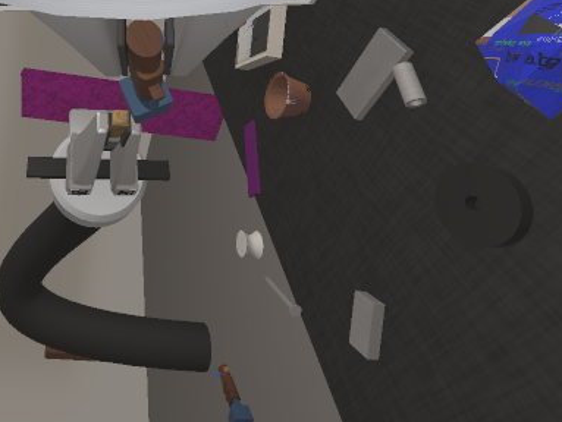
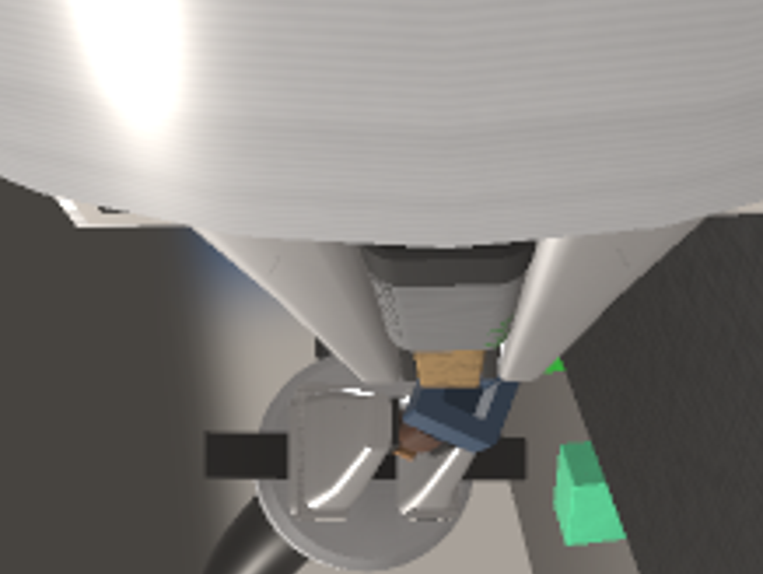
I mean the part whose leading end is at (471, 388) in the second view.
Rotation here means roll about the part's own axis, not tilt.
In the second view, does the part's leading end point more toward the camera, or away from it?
toward
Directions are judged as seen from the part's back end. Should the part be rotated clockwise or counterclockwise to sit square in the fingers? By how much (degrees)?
22.9° clockwise
